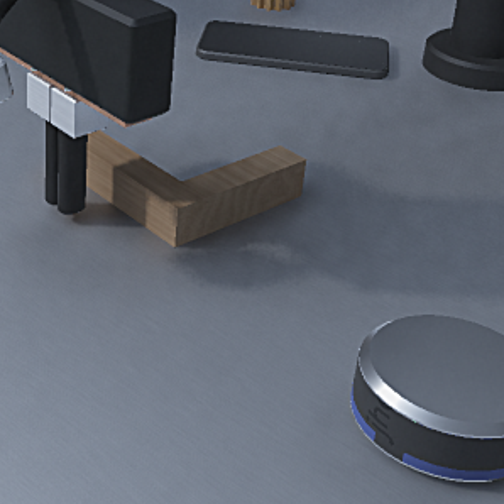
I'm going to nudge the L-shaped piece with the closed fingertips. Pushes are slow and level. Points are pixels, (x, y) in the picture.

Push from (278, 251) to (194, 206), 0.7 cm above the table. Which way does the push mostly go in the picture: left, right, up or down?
left

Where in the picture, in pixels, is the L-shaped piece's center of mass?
(166, 180)

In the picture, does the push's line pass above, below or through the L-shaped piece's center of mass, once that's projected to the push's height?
Through it

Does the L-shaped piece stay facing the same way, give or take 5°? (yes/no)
yes
